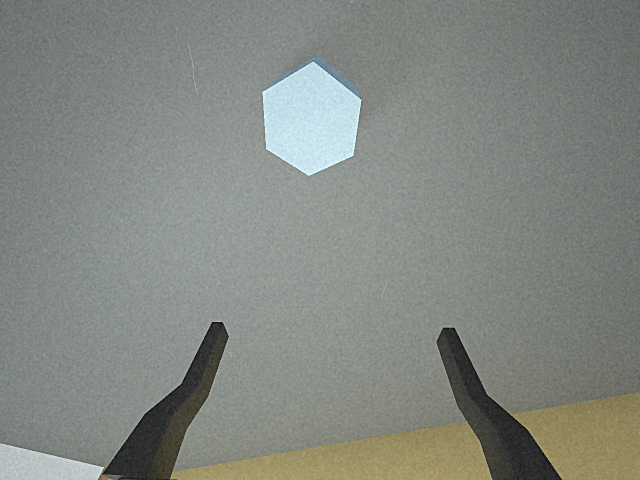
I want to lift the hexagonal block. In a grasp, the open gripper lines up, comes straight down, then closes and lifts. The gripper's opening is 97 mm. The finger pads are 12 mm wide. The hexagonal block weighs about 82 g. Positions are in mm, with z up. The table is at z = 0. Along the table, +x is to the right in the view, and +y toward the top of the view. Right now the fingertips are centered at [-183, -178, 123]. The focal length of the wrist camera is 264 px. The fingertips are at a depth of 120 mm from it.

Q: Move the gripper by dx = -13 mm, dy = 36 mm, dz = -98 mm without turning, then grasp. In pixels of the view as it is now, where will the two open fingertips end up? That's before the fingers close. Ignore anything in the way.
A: [242, 169] and [388, 168]

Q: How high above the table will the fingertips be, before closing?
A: 25 mm

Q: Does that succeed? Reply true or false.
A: false

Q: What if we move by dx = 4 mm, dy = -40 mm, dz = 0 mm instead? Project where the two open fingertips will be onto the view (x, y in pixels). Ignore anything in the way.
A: [249, 371] and [426, 376]

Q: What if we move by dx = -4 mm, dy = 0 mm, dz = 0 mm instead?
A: [216, 329] and [429, 334]

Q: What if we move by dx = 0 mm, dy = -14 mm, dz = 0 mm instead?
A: [232, 345] and [431, 351]

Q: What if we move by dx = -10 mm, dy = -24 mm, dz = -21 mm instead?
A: [230, 320] and [398, 324]
